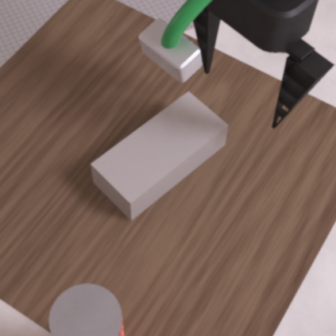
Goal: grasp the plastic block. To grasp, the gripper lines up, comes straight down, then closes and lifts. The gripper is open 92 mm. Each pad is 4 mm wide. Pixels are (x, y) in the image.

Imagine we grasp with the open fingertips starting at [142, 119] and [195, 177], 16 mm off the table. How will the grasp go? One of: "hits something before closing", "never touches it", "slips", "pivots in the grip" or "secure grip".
secure grip
